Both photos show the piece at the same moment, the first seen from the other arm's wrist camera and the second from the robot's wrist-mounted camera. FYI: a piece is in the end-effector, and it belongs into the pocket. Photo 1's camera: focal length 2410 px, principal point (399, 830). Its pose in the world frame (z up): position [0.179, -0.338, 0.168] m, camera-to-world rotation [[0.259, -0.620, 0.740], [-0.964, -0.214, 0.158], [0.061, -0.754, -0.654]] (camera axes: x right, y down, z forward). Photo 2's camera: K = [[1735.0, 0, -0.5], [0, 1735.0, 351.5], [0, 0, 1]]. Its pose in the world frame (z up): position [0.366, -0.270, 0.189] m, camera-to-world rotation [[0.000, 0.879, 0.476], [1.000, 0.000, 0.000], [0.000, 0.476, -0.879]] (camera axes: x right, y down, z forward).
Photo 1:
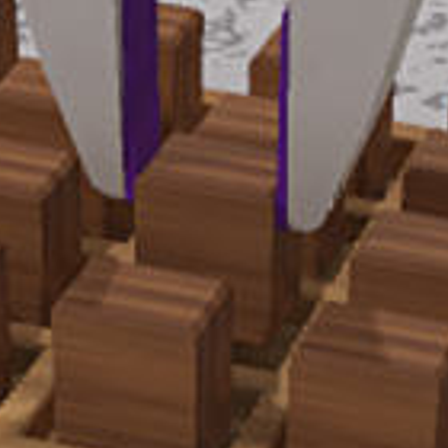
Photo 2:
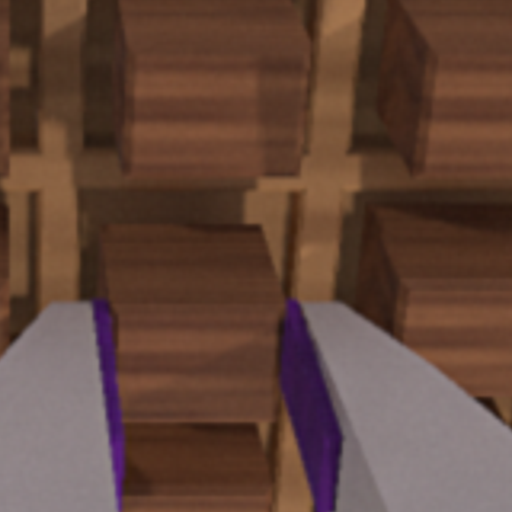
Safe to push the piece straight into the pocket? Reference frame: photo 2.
Yes. It's lined up and straight, so slide it straight in.

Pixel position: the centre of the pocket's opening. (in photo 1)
(209, 315)

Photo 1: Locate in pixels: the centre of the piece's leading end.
(219, 315)

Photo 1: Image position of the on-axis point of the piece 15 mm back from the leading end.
(220, 212)

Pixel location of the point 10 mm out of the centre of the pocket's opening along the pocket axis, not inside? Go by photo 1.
(210, 247)

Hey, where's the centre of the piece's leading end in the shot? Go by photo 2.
(176, 277)

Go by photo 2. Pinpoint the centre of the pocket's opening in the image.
(187, 274)

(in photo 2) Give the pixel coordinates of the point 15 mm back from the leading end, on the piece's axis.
(189, 337)

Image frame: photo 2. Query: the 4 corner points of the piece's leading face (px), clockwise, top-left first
(106, 227), (251, 227), (244, 325), (103, 325)

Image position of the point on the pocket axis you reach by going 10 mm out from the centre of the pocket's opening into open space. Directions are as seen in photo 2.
(195, 314)

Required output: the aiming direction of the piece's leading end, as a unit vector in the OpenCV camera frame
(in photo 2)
[0.00, -0.48, 0.88]

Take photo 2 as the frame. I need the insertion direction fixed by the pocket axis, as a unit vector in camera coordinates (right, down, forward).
[0.00, -0.48, 0.88]

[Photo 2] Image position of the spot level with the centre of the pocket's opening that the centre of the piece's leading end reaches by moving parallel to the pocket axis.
(176, 276)

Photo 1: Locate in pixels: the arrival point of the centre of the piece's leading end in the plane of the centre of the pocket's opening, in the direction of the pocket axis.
(219, 316)

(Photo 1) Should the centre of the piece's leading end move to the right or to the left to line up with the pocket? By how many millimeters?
1.3 mm left

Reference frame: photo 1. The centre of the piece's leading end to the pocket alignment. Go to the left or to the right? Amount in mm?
1.3 mm left
